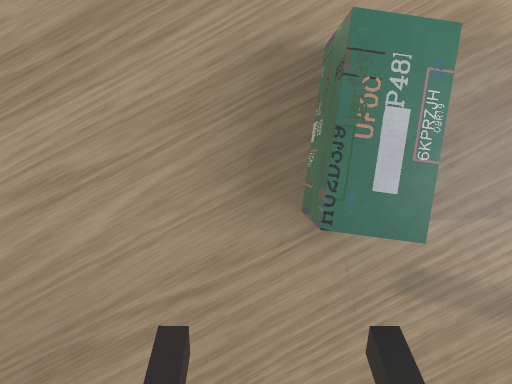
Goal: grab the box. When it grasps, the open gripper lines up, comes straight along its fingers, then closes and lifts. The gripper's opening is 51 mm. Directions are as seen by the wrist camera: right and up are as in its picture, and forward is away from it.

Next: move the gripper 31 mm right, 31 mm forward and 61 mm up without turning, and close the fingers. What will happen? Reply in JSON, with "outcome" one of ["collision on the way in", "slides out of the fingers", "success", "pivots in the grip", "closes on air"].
{"outcome": "success"}
